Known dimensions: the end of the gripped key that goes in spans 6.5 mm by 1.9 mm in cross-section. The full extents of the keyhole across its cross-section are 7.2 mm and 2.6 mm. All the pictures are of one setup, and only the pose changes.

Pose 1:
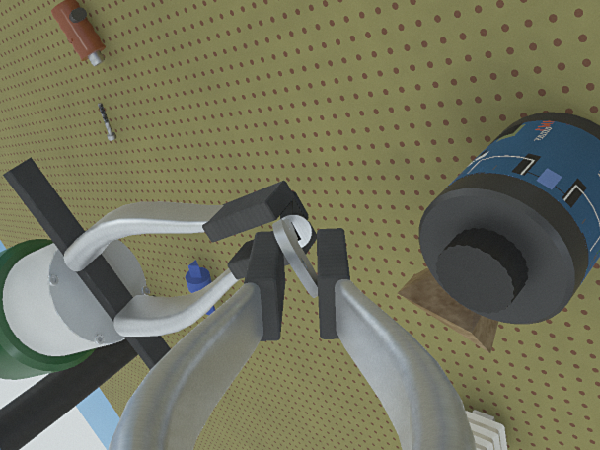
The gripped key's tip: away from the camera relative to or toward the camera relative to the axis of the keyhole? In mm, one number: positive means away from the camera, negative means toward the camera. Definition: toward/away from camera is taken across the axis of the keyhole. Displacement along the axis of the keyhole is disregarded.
-3.2
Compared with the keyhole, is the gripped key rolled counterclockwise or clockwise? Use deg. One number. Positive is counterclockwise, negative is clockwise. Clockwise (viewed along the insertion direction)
2
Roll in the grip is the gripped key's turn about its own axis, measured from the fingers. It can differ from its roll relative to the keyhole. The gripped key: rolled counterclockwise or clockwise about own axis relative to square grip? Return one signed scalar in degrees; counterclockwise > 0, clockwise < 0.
27
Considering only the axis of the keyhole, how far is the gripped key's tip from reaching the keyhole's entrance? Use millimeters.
1.2 mm

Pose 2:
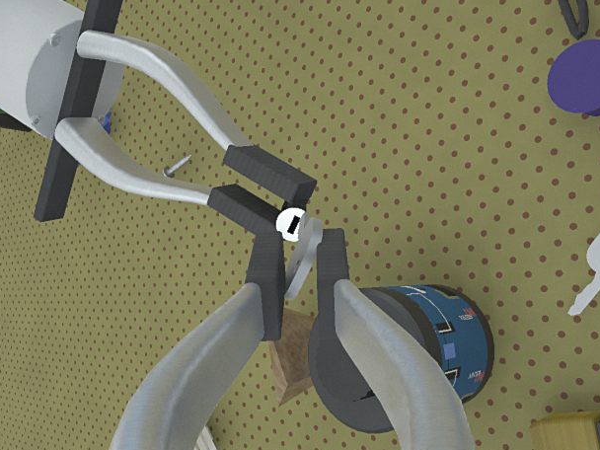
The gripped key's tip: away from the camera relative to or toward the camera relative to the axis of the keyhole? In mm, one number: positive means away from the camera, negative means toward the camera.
-6.6
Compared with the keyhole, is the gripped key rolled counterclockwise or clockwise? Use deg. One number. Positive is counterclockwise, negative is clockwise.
0
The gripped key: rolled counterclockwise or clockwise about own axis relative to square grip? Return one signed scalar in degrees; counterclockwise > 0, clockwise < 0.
-27
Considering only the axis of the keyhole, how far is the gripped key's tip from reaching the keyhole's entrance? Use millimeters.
10.1 mm
